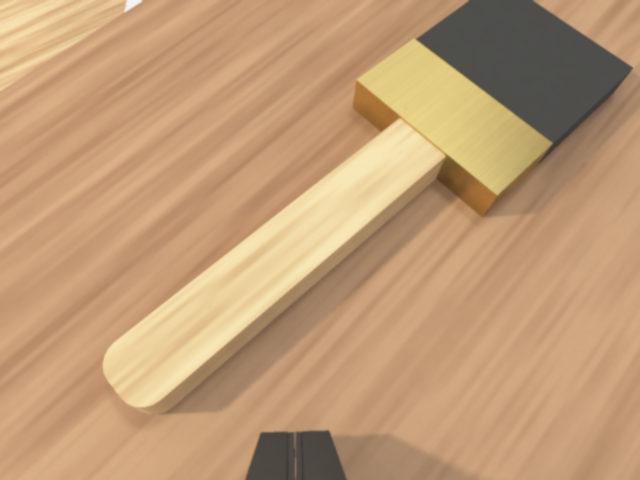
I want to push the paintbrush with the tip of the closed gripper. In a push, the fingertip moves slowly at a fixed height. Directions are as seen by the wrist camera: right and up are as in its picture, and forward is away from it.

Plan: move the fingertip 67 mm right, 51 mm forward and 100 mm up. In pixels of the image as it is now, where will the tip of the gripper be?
(514, 79)

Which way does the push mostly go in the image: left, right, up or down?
up

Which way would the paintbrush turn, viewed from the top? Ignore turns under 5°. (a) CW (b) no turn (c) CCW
c
